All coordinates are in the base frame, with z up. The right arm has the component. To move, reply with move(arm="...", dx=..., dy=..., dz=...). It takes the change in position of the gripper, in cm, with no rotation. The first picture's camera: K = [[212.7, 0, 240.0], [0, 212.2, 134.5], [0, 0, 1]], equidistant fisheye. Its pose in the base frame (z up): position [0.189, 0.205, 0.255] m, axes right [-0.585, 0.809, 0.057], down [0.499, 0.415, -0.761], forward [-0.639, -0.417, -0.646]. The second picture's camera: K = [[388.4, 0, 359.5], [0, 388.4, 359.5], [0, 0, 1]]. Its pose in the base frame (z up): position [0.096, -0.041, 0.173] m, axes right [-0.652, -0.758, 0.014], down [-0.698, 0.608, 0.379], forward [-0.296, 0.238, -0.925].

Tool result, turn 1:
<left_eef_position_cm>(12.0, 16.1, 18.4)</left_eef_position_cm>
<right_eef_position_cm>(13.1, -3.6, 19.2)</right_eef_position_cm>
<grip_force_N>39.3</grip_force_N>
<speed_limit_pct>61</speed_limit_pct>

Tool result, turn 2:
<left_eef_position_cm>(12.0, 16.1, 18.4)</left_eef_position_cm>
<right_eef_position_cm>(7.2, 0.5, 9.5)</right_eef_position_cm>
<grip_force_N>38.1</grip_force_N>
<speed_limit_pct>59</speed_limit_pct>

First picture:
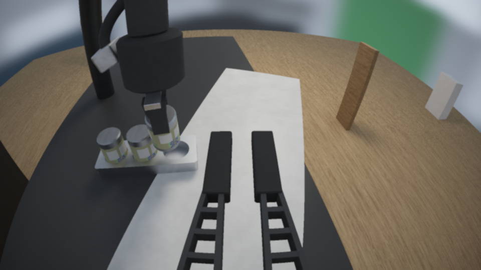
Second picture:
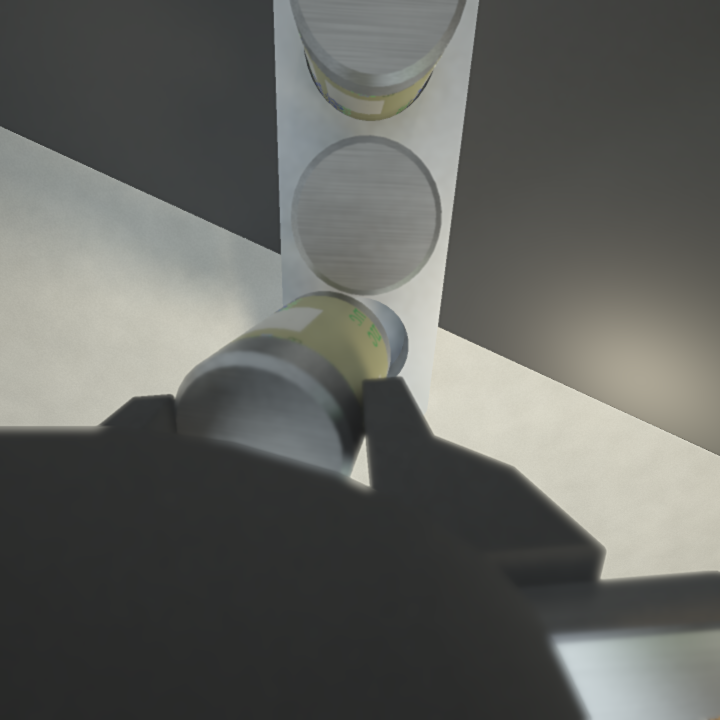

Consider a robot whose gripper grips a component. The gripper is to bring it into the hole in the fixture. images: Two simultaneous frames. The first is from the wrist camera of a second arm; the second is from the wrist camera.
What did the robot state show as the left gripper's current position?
(12.0, 16.1, 18.4)
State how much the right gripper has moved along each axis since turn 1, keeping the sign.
(-5.9, 4.1, -9.7)
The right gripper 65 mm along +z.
move(arm="right", dx=0.0, dy=0.0, dz=6.5)
